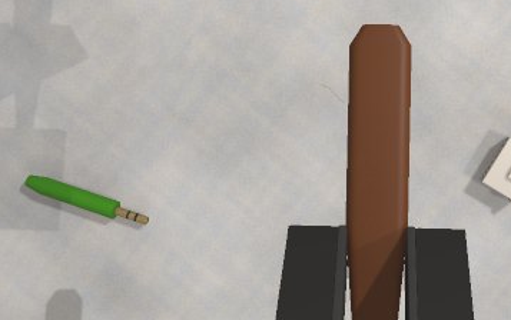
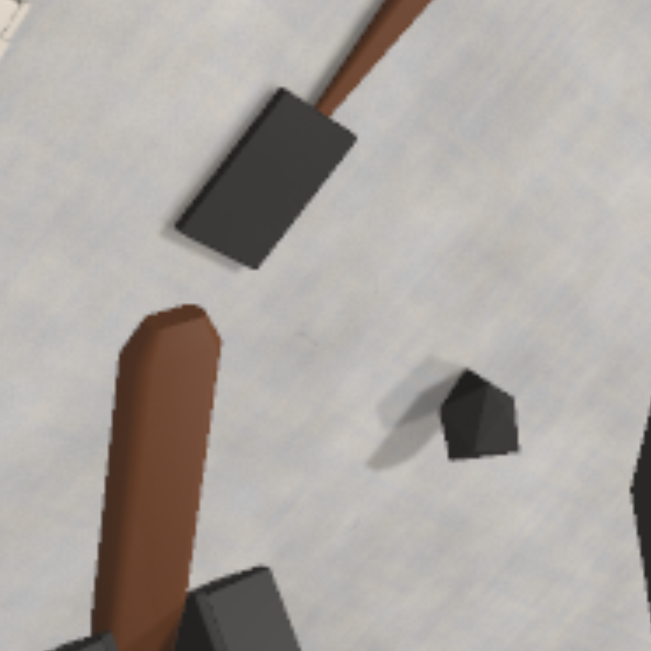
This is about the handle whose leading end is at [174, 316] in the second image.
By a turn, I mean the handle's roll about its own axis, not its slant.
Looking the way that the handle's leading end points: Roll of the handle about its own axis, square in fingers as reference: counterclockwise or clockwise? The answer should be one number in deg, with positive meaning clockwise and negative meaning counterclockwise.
-2
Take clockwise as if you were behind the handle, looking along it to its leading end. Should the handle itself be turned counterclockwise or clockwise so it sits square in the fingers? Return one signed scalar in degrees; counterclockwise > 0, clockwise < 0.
-2
